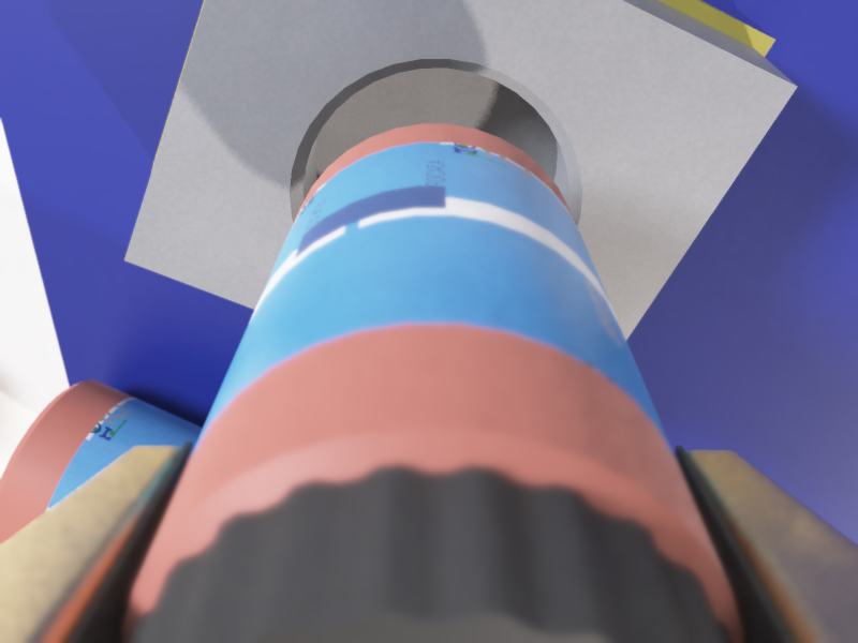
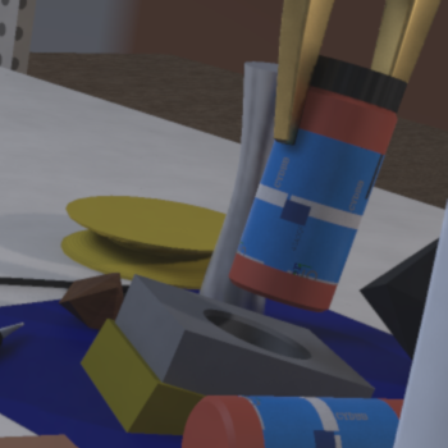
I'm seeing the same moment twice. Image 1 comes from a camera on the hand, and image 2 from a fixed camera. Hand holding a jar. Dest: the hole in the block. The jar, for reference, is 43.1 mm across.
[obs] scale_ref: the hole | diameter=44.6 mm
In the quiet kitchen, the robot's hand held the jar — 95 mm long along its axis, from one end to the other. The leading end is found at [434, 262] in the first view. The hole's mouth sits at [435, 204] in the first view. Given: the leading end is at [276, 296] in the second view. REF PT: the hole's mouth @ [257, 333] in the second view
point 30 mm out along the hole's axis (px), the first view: [435, 294]
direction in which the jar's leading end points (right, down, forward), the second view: [-0.29, 0.92, 0.26]
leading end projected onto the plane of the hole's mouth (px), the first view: [435, 213]

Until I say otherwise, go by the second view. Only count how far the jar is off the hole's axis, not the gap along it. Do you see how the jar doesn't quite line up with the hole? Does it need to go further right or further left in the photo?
It needs to go further left.

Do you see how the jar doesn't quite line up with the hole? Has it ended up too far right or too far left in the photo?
It's ended up too far right.
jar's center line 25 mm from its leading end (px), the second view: [297, 238]
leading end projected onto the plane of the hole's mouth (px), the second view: [259, 335]

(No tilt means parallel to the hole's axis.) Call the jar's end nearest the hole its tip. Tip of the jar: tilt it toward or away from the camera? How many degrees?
Away, 4°

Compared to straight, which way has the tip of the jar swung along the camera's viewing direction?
Toward the camera

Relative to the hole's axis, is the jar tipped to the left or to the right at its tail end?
left

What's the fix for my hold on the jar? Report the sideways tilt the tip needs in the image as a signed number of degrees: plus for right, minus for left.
-5°
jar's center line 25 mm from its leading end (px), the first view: [434, 336]

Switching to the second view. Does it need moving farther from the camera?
Yes.

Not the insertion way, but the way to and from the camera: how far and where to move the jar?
1.1 mm farther from the camera
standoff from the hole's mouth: 17.6 mm

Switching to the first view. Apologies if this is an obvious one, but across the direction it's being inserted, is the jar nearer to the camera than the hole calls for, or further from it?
further

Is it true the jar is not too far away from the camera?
No
